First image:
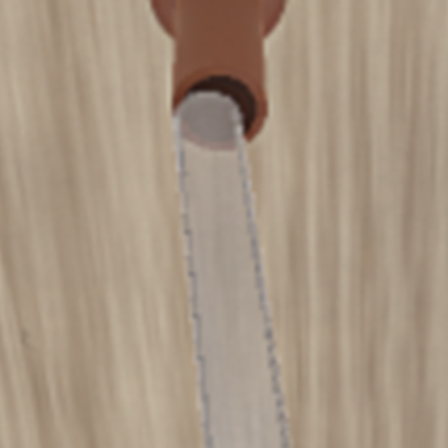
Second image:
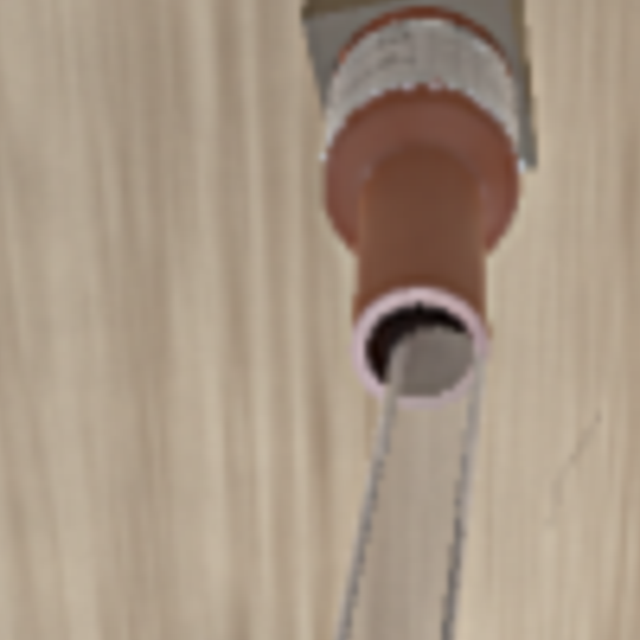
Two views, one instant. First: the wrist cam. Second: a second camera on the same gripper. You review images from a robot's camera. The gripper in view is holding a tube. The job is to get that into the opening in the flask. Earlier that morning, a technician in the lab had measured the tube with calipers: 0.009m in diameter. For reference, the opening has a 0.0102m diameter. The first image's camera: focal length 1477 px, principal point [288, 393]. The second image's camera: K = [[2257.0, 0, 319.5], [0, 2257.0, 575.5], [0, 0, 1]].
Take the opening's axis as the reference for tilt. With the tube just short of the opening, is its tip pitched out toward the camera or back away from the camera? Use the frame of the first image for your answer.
Out toward the camera

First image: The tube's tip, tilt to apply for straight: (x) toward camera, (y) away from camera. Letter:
y

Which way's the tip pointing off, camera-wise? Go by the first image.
Toward the camera.

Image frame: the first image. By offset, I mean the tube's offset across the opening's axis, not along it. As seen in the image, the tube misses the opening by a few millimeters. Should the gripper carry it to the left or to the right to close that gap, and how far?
To the right, 1.7 mm

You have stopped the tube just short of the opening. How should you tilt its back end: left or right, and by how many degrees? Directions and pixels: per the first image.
Left, 4°
